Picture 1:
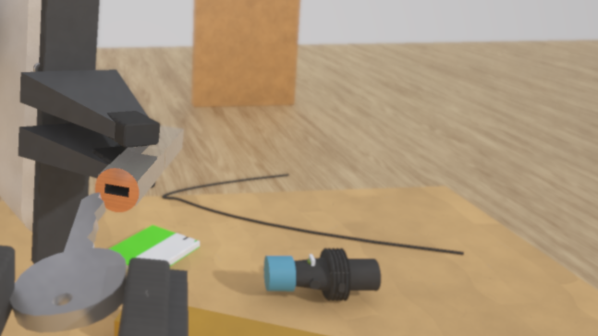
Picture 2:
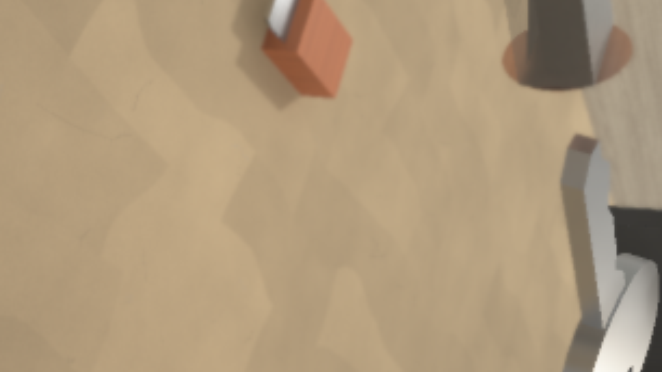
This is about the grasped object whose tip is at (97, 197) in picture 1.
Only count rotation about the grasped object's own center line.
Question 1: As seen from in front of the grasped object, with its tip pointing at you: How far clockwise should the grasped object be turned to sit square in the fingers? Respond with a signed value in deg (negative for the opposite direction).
-15
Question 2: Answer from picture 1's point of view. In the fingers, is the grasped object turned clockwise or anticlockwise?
anticlockwise
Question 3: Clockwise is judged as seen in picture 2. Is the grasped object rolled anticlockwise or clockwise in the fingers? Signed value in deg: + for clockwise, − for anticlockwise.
15
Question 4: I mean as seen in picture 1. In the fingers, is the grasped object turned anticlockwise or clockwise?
anticlockwise
